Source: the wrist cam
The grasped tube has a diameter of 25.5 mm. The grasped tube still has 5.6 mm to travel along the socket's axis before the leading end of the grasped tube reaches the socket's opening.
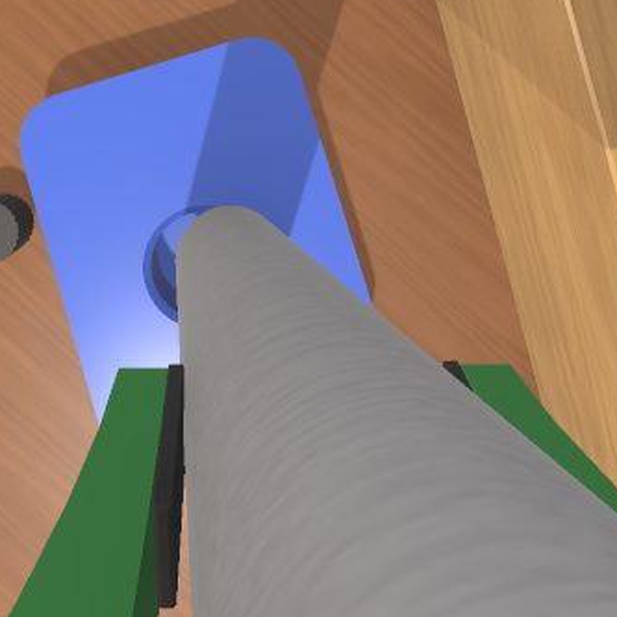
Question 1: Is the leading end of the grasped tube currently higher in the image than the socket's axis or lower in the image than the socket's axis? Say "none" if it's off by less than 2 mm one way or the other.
higher
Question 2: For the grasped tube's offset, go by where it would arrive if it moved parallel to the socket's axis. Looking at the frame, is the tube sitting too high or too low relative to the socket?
Too high
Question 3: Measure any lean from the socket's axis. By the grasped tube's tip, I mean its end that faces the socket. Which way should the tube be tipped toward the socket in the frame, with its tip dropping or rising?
rising
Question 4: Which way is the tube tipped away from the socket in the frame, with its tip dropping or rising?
dropping
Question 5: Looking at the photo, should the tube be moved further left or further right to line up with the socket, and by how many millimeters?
Further left, 6.2 mm
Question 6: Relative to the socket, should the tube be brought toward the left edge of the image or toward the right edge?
It should be brought toward the left edge.
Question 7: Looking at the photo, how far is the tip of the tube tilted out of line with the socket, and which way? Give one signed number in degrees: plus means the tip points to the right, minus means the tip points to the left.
-4.8°
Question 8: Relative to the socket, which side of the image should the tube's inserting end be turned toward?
Right
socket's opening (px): (204, 267)
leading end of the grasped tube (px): (230, 261)
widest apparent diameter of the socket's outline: 109 px
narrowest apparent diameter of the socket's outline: 107 px
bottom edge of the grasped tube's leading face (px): (230, 317)
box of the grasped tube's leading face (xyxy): [175, 205, 284, 317]
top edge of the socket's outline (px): (204, 212)
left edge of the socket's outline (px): (150, 267)
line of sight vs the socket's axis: 14.6°
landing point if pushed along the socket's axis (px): (230, 255)
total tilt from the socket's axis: 5.7°
